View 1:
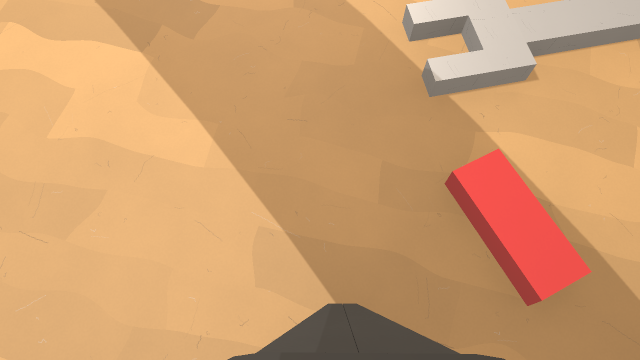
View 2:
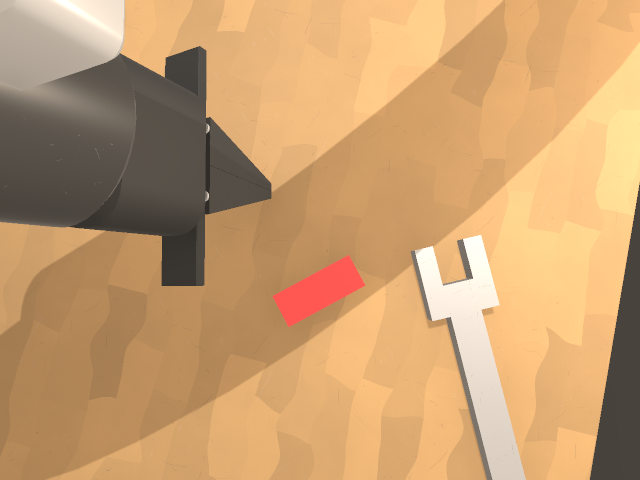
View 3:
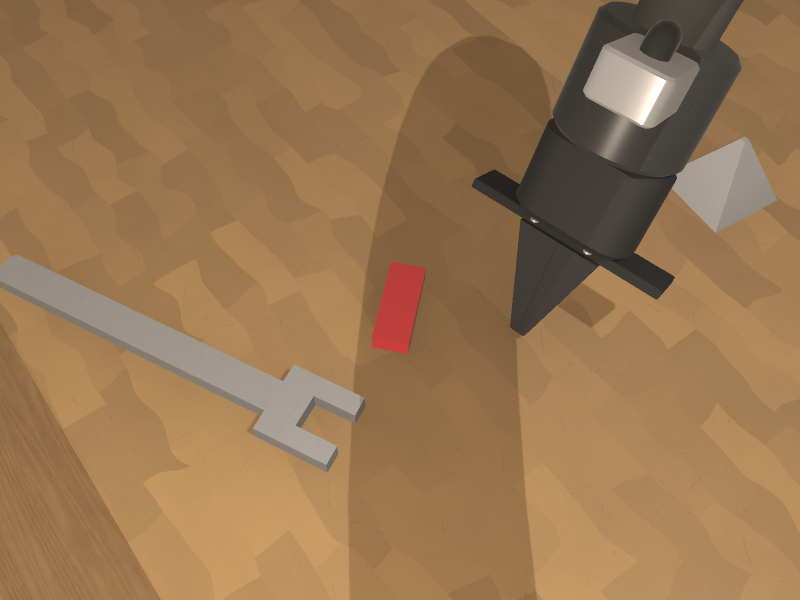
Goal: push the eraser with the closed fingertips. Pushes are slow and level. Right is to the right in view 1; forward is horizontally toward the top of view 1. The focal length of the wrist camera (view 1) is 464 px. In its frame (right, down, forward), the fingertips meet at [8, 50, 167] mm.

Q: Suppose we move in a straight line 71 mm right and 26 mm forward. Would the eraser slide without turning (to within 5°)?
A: No
